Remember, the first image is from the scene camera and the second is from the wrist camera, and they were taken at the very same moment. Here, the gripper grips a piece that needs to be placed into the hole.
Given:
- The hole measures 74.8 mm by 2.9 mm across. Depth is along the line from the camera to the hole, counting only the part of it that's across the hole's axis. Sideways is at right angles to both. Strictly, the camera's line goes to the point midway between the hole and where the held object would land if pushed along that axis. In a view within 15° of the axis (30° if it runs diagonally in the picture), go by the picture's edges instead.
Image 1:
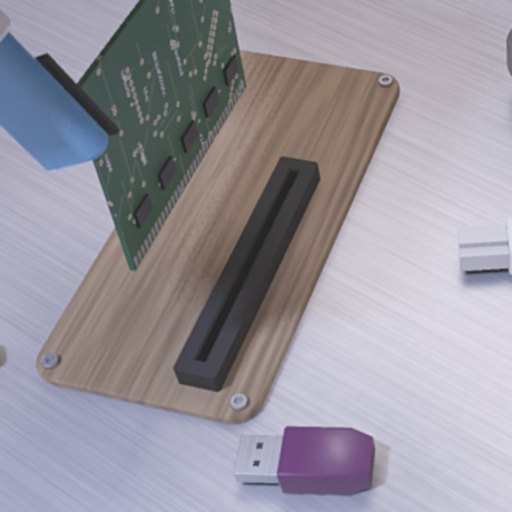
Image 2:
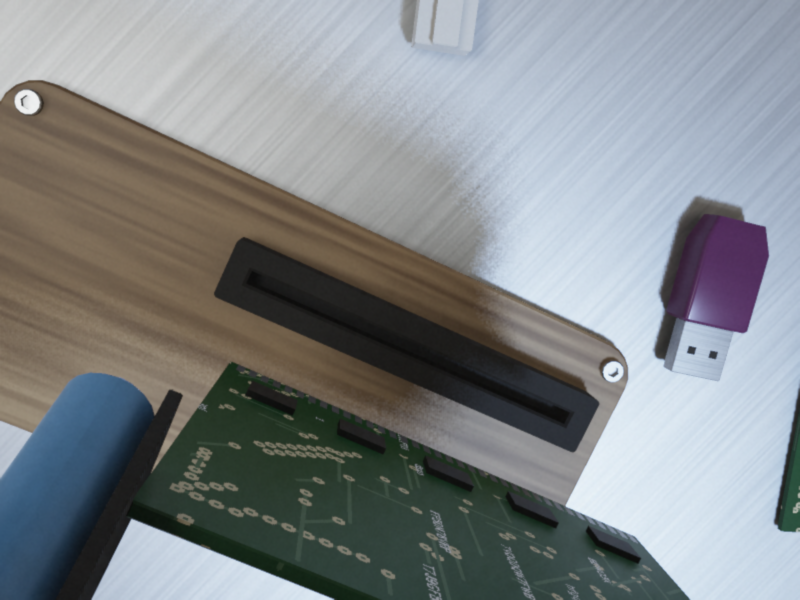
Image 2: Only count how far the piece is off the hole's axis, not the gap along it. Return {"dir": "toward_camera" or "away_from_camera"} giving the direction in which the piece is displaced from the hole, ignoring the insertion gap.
{"dir": "away_from_camera"}

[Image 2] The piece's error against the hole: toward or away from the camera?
Away

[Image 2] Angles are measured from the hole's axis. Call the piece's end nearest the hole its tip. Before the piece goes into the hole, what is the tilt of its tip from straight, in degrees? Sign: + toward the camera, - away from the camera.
-2°

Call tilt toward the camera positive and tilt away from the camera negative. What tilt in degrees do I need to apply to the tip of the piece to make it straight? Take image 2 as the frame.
+2°

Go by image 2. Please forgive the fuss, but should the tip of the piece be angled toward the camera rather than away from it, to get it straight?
Yes

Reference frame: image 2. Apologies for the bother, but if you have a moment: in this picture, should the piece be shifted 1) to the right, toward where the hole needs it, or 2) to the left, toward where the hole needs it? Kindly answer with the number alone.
1

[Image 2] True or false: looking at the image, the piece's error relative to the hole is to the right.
False
